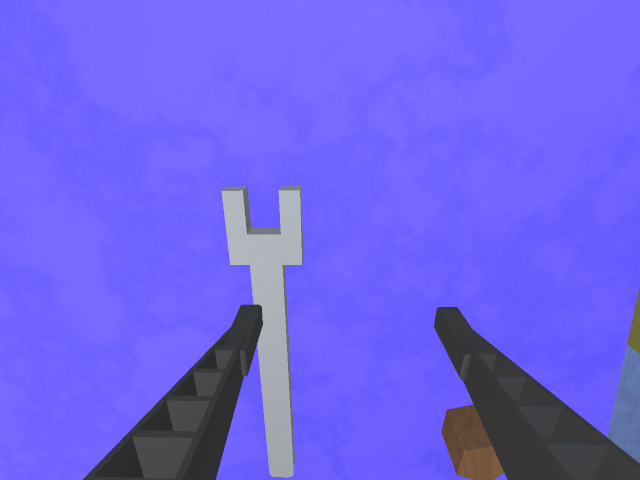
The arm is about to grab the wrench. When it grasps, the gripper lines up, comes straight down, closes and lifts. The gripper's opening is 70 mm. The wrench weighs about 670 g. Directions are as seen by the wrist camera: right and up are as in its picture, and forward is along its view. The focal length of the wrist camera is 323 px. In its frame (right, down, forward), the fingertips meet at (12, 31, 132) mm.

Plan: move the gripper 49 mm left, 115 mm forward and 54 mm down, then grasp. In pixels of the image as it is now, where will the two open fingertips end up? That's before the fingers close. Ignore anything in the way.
(225, 351) and (316, 352)

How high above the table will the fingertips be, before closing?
10 mm

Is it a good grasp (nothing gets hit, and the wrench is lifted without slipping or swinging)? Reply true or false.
true

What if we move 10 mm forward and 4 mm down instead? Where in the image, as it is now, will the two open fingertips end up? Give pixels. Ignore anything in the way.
(265, 318) and (425, 320)

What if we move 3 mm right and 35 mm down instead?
(270, 401) and (443, 404)

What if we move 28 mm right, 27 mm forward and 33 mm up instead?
(329, 236) and (473, 237)

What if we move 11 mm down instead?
(262, 342) and (434, 344)
